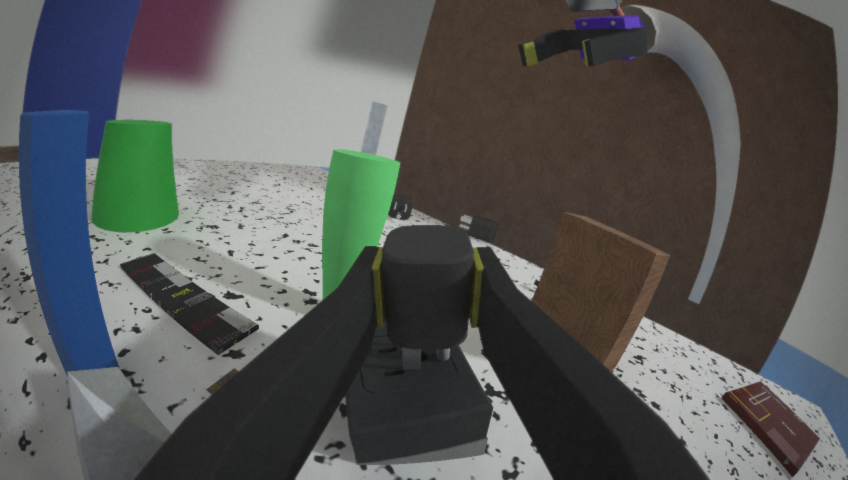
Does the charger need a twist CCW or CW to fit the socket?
It needs a 15° twist CCW.
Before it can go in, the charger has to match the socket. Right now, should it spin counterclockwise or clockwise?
counterclockwise
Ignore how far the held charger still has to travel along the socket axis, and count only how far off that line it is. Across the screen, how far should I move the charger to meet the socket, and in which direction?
8.1 mm to the left
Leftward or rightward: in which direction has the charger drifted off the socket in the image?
Rightward
